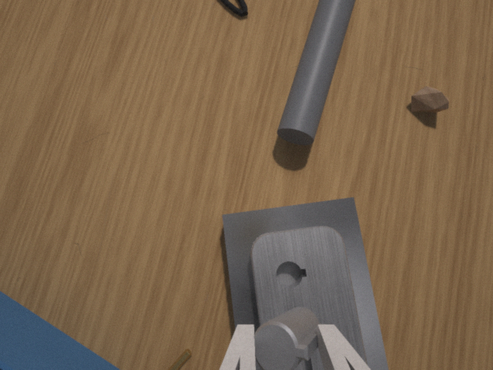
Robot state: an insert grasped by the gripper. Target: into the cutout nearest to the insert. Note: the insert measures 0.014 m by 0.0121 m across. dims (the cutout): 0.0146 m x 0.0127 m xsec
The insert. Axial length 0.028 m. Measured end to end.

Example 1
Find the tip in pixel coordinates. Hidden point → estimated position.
[302, 326]

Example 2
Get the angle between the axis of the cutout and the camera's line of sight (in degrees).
11.0°

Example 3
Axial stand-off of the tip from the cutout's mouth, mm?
Can't tell exactly when looking along the axis: roughly 38 to 53 mm. A look from the side would help.

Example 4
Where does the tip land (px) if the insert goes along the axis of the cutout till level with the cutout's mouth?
[287, 297]

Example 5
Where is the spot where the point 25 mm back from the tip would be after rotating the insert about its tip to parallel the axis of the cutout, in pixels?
[320, 362]

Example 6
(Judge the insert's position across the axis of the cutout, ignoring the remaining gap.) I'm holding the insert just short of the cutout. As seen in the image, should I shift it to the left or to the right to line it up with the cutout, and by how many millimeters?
To the right, 1.0 mm

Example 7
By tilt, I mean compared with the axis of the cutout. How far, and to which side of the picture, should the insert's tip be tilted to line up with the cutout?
23.2° to the left

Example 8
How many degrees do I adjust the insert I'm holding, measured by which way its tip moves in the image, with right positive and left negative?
-23.2°

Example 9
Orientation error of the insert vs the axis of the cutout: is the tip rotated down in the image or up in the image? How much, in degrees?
down, 6.2°

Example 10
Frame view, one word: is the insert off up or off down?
down

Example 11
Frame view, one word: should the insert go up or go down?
up

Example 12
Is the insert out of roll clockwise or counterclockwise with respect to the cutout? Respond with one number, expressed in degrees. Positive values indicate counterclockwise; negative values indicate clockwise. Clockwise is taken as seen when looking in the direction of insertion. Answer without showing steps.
-6.9

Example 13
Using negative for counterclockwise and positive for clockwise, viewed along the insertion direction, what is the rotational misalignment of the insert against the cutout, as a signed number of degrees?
+6.9°
